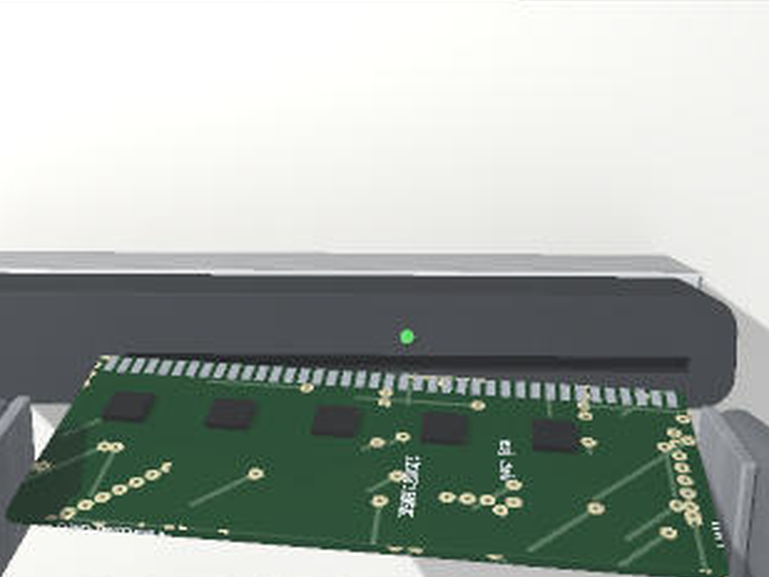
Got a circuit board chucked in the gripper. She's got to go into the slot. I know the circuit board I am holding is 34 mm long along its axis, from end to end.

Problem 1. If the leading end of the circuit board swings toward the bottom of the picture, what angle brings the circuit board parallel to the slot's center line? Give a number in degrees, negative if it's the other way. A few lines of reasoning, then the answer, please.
Leading end at (383, 376)
30 mm back along its center line: (355, 523)
If it were straight, that would be at (387, 444)
The difference has a component of 84.6 px toward the bottom of the picture
At about 8.49 px/mm, that's 84.6 / 8.49 = 10.0 mm
Its back end leans asin(10.0 / 30) = 19° that way, so its leading end points toward the top of the picture
Final answer: 19
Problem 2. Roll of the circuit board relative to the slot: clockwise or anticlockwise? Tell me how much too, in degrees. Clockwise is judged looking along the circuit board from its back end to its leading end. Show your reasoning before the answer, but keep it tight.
Across its leading end, its midline runs from (116, 360) to (669, 394)
Matched to the slot, that would run from (116, 361) to (669, 393)
So it's rolled about 0°
Final answer: 0°
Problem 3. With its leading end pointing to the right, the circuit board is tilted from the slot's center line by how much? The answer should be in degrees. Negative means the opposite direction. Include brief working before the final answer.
Leading end at (383, 376)
30 mm back along its center line: (355, 523)
If it were straight, that would be at (387, 444)
The difference has a component of 31.0 px to the left
At about 8.77 px/mm, that's 31.0 / 8.77 = 3.5 mm
Its back end leans asin(3.5 / 30) = 7° that way, so its leading end points to the right
Final answer: 7
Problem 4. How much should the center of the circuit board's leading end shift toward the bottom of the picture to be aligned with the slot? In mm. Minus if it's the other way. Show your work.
Leading end at (383, 376), slot at (406, 363)
Gap along the axis ≈ 6.4 mm
Pushed straight in, it lands at (382, 365)
Its miss has a component of 2.7 px toward the bottom of the picture
Scale that way ≈ 6.67 px/mm
Offset = 2.7 / 6.67 = 0.4 mm
Final answer: -0.4
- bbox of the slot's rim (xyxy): [133, 353, 681, 372]
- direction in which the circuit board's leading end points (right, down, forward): [0.13, -0.43, 0.89]
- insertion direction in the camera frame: [0.01, -0.10, 0.99]
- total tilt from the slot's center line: 21°
